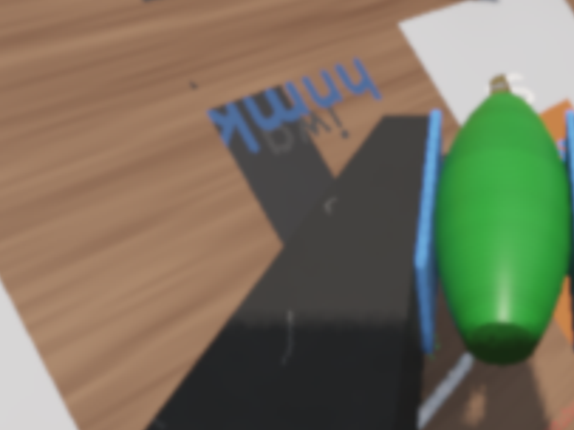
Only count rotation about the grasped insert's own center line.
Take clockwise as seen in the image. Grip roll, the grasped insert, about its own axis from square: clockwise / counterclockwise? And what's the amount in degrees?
18° counterclockwise
